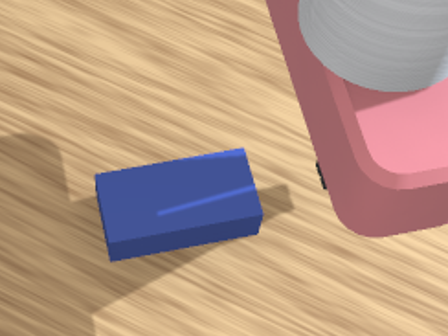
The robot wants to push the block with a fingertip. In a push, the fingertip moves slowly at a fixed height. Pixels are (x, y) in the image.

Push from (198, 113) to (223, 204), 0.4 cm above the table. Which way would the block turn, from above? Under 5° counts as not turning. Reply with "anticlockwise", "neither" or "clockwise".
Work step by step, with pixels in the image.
In the image, it goes mostly down.
The center of mass is at (177, 204). Projected to the push's height, it's at (176, 211).
The push's line passes right of the center of mass.
Pushing down, right of the center of mass, turns it clockwise.
Answer: clockwise
